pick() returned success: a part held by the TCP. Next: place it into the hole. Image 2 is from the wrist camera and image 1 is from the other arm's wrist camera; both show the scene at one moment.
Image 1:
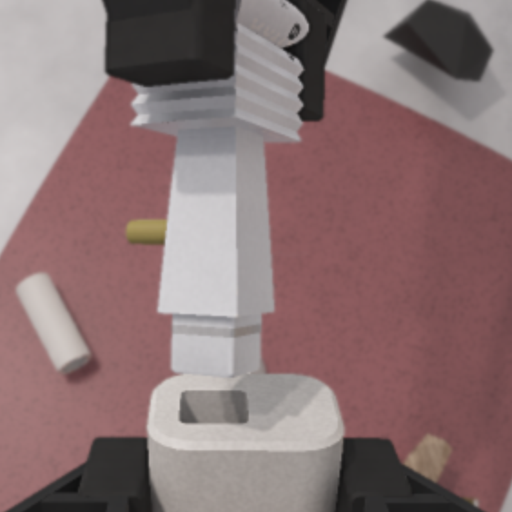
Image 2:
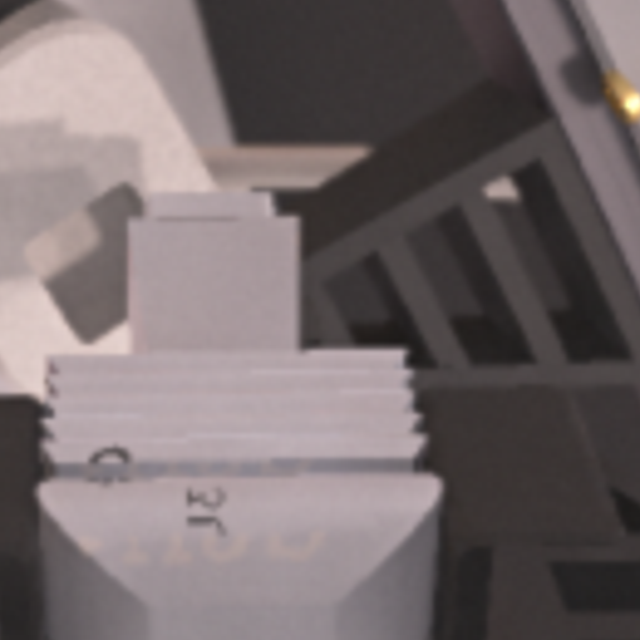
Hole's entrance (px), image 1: (213, 406)
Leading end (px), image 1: (216, 371)
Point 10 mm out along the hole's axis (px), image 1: (214, 347)
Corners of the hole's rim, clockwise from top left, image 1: (180, 390), (246, 390), (249, 423), (178, 423)
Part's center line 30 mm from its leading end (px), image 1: (220, 156)
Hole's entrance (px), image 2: (105, 264)
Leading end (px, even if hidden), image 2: (208, 246)
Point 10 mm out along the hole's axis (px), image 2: (140, 299)
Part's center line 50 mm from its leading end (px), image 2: (238, 602)
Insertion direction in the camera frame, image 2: [-0.29, -0.41, 0.87]
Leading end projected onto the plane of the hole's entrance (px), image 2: (172, 216)
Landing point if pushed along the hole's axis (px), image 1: (216, 428)

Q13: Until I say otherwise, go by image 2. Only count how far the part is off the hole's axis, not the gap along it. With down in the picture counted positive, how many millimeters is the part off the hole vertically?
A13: -4 mm

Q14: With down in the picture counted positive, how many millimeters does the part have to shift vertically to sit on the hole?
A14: 4 mm

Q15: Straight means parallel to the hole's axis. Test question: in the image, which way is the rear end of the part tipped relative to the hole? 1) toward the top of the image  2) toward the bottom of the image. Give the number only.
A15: 2

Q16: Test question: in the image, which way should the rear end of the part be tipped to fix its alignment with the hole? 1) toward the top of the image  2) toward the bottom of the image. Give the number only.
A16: 1

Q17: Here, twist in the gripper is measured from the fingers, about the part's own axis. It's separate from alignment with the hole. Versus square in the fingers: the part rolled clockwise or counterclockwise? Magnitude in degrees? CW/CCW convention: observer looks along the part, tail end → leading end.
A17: 0°

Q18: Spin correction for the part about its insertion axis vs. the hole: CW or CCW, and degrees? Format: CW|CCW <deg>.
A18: CCW 28

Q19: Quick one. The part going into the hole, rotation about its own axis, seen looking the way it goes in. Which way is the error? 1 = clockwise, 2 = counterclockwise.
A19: 1

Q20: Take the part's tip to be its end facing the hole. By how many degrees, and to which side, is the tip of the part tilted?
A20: 16° to the right

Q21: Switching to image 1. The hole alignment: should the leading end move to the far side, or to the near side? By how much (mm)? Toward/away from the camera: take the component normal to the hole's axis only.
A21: Far side, 7 mm

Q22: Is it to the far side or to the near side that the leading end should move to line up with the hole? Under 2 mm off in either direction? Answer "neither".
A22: Far side
